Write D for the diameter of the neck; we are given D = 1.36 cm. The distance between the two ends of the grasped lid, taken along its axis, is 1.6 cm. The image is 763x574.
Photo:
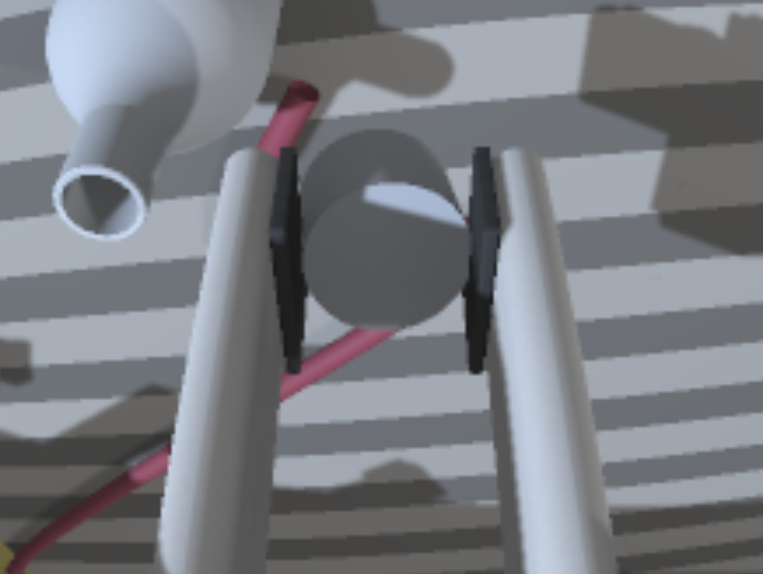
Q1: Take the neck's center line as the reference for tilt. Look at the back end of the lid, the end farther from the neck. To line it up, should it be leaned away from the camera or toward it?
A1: Away
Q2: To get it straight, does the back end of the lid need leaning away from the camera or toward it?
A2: Away from the camera
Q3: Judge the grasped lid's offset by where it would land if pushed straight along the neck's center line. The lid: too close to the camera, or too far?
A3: Too close
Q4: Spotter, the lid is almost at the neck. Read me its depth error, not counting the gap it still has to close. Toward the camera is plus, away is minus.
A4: +13 mm
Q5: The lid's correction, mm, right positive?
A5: -36 mm
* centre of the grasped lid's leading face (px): (374, 198)
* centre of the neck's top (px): (99, 205)
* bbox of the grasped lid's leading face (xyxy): [299, 128, 449, 262]
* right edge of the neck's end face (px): (146, 214)
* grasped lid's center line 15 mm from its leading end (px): (387, 257)
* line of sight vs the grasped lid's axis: 27°
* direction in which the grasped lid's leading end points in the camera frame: [-0.11, -0.52, 0.85]
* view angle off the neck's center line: 44°
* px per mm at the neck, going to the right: 7.1
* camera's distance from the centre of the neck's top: 12.6 cm
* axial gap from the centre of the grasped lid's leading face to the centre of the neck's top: 3 mm
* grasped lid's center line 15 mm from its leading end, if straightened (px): (373, 281)
